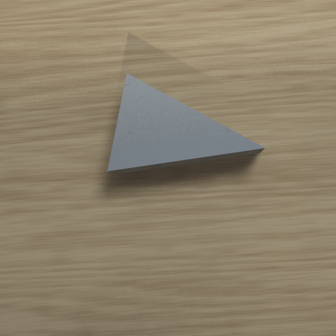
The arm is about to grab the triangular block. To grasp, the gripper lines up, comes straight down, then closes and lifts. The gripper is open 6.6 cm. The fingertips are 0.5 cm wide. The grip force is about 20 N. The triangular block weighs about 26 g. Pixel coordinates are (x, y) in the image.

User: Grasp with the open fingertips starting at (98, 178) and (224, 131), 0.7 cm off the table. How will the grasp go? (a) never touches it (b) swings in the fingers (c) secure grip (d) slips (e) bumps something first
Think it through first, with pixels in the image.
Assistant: Way in: a finger hits the triangular block at (226, 127).
Answer: e
